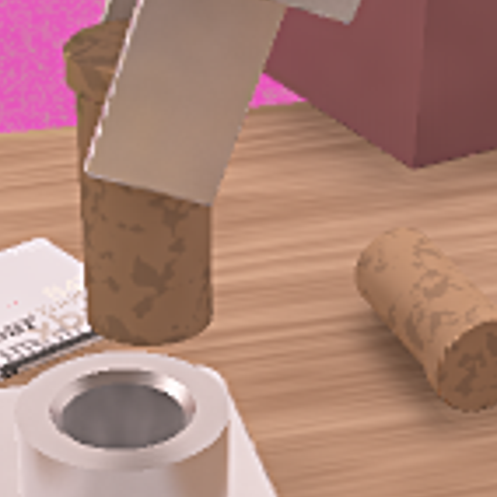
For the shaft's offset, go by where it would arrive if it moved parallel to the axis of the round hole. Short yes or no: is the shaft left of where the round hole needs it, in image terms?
No
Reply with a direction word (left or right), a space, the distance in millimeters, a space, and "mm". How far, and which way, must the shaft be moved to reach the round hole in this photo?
left 4.8 mm
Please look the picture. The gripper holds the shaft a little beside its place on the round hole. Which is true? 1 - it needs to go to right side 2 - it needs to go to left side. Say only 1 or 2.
2
